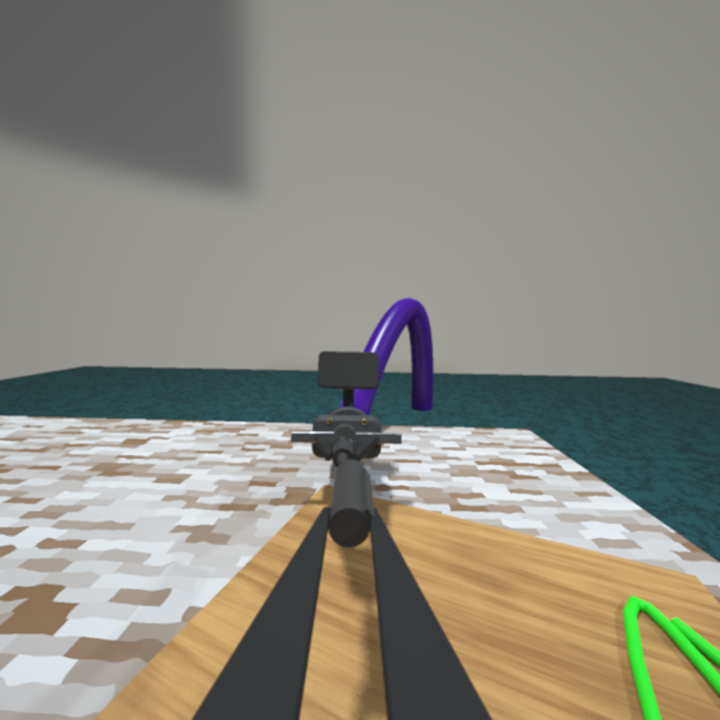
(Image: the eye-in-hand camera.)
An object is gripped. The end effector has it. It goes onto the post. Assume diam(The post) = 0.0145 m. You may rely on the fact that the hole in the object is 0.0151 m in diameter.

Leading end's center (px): (350, 474)
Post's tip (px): (342, 465)
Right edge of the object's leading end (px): (366, 474)
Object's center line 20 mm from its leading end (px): (350, 492)
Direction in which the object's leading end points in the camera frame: [-0.02, -0.09, 1.00]
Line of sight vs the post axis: 25°
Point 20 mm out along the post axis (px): (340, 482)
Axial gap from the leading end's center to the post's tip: 0.9 mm
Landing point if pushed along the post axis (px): (350, 473)
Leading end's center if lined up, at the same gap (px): (341, 465)
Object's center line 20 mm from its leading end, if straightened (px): (350, 492)

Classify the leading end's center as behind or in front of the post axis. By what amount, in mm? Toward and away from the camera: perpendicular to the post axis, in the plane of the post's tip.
4.6 mm behind

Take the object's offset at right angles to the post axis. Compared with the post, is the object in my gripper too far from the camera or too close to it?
It's too far from the camera.
